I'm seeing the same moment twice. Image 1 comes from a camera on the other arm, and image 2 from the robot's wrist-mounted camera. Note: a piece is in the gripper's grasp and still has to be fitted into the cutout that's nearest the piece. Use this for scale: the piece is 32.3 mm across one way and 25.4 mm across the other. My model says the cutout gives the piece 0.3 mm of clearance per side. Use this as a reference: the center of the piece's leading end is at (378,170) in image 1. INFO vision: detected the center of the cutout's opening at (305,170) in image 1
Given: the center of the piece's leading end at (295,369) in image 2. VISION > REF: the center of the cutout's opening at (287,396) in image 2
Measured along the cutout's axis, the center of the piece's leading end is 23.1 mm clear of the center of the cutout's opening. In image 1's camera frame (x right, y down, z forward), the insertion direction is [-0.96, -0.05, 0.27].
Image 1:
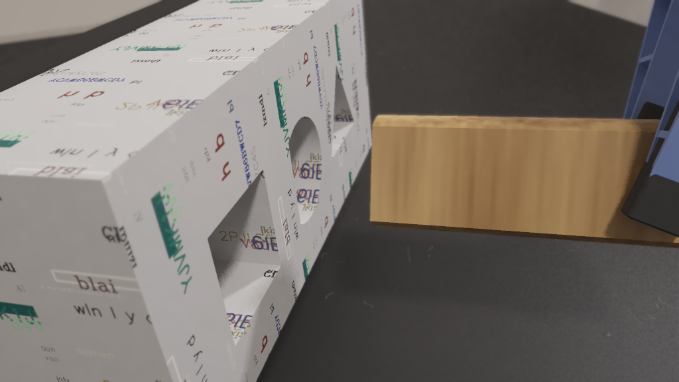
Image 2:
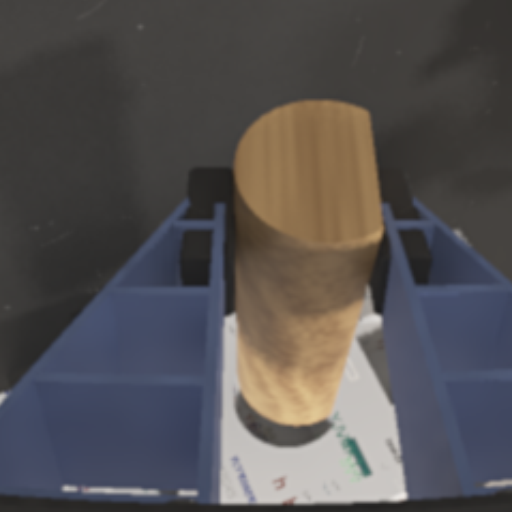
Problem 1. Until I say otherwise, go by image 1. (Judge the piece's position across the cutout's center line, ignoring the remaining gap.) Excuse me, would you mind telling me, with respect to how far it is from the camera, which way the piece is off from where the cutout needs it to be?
Too near the camera
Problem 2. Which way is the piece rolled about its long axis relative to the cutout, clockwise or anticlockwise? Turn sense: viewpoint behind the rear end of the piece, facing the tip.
clockwise
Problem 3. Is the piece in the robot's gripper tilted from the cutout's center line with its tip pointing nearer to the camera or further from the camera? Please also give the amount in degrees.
0 degrees
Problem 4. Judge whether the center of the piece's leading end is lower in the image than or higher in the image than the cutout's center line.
higher
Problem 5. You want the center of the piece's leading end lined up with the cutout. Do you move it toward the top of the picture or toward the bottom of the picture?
down
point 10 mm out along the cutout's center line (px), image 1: (336,171)
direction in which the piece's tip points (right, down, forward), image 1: [-0.96, -0.05, 0.28]
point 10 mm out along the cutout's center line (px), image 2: (289,384)
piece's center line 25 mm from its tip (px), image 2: (301,329)
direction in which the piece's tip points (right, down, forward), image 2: [0.00, 0.59, 0.81]
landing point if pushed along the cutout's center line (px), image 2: (291,399)
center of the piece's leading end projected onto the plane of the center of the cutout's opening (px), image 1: (303,167)
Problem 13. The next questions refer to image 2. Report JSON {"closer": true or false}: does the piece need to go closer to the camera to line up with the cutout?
{"closer": false}
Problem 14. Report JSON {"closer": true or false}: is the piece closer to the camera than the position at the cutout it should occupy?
{"closer": true}
